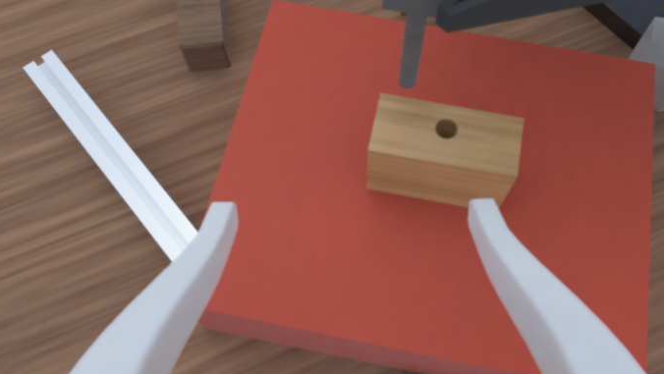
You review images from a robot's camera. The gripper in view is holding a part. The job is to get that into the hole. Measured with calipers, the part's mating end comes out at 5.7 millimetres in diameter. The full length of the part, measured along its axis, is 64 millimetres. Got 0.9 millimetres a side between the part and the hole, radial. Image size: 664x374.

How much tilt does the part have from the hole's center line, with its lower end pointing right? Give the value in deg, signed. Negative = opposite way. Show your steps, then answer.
Lower end at [407, 81]
30 mm back along its center line: [416, 19]
If it were straight, that would be at [416, 19]
The difference has a component of 0.0 px right
At about 3.7 px/mm, that's 0.0 / 3.7 = 0.0 mm
Its back end leans asin(0.0 / 30) = 0° that way
Answer: 0
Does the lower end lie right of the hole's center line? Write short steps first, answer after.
Lower end at [407, 81], hole at [446, 128]
Gap along the axis ≈ 11.9 mm
Pushed straight in, it lands at [404, 101]
Its miss has a component of 46.7 px left
Scale that way ≈ 3.04 px/mm
Offset = 46.7 / 3.04 = 15.4 mm
Answer: no
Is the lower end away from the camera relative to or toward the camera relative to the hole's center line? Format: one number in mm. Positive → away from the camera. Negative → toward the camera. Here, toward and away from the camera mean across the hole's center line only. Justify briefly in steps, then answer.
Lower end at [407, 81], hole at [446, 128]
Gap along the axis ≈ 11.9 mm
Pushed straight in, it lands at [404, 101]
Its miss has a component of 19.0 px away from the camera
Scale that way ≈ 2.64 px/mm
Offset = 19.0 / 2.64 = 7.2 mm
Answer: 7.2
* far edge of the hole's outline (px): [448, 119]
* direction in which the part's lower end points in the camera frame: [0.00, 0.37, 0.93]
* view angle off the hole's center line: 30 degrees
